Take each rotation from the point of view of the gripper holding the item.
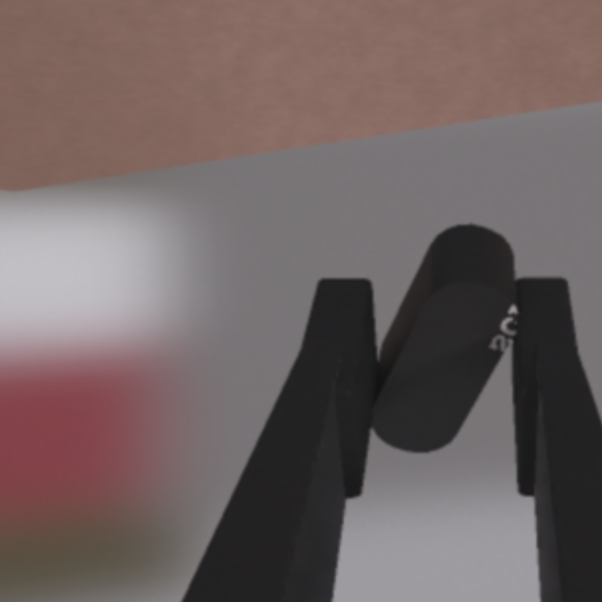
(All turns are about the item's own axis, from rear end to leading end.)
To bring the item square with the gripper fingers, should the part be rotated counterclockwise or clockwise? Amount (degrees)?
Counterclockwise, 24°

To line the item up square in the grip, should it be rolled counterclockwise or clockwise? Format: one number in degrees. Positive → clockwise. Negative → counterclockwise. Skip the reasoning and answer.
-24

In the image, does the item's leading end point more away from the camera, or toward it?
Away
